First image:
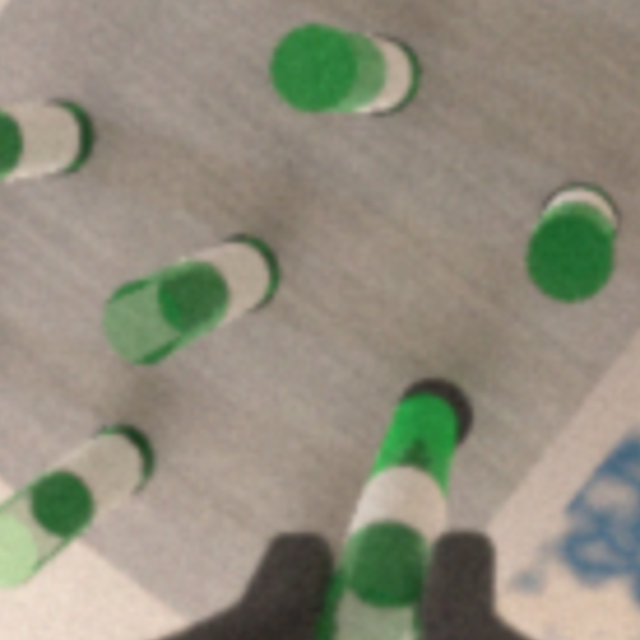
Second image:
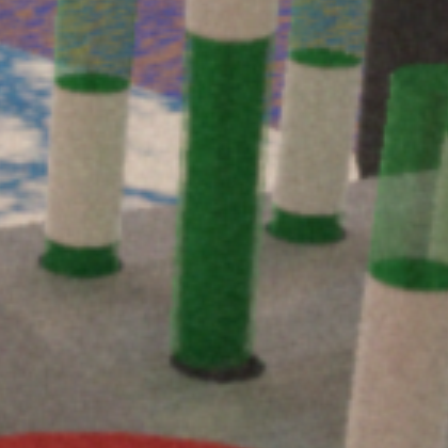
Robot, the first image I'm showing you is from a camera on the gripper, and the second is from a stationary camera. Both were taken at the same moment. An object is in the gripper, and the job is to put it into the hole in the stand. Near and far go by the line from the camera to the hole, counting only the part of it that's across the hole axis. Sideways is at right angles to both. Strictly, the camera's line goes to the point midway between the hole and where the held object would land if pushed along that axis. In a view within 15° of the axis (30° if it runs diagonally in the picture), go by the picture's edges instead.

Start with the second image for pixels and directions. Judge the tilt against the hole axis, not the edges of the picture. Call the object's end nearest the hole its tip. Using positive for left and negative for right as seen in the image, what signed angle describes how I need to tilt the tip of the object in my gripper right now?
2°
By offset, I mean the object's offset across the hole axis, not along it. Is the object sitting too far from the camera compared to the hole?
Yes
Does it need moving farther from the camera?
No.
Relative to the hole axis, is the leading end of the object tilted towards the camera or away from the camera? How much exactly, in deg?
away, 4 degrees
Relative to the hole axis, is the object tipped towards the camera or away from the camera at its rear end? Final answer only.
towards
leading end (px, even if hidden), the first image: [423, 426]
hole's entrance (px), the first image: [434, 416]
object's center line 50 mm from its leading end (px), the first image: [394, 542]
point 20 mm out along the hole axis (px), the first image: [414, 452]
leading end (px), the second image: [211, 352]
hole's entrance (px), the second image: [217, 363]
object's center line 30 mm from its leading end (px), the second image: [226, 99]
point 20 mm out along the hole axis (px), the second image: [233, 193]
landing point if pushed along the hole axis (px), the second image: [210, 356]
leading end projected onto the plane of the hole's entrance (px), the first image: [424, 425]
